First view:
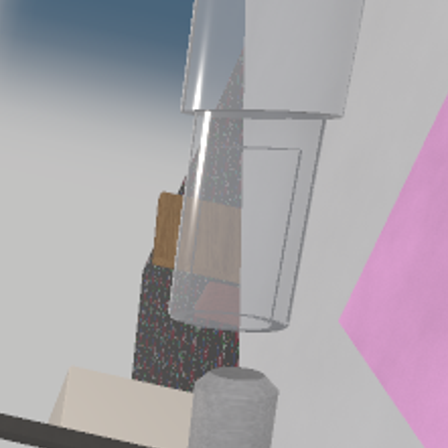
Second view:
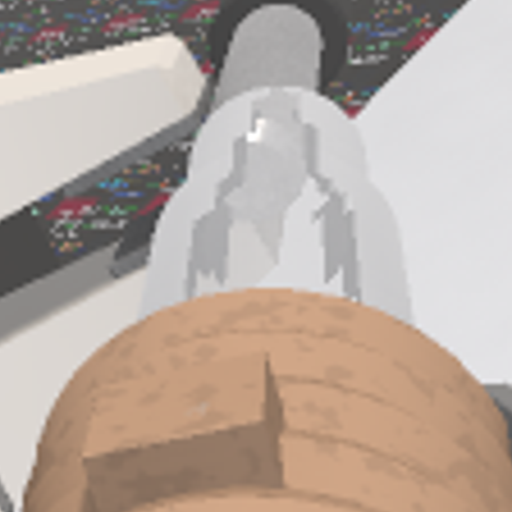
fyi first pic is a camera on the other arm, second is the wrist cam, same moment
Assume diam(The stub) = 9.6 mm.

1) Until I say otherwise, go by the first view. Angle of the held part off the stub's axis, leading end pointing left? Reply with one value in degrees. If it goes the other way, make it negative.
+2
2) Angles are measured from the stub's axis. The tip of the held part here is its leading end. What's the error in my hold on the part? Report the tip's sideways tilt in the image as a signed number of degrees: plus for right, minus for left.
-2°
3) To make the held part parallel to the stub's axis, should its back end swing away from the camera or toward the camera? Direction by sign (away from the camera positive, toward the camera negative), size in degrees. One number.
-2
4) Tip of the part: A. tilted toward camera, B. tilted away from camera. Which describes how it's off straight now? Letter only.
A
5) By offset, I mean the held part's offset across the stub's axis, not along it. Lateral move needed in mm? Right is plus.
1.9 mm
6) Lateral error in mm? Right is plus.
-1.9 mm
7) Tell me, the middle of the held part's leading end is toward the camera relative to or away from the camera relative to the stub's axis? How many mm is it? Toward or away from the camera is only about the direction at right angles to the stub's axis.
Away, 2.9 mm
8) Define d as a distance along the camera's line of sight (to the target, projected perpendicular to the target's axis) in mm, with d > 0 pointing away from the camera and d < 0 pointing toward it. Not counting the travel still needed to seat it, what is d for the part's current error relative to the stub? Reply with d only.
2.9
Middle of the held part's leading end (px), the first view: (227, 320)
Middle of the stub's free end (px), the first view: (237, 373)
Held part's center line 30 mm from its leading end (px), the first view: (269, 50)
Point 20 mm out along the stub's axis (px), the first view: (259, 200)
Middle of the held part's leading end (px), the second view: (276, 165)
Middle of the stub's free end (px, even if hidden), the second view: (248, 175)
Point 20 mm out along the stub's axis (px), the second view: (233, 242)
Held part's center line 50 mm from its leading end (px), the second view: (270, 402)
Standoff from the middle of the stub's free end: 5.7 mm
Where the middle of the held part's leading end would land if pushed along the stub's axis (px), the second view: (279, 148)
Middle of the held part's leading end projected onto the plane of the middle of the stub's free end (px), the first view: (221, 366)
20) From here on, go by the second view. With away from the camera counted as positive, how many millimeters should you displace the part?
2.8 mm
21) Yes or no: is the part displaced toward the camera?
Yes
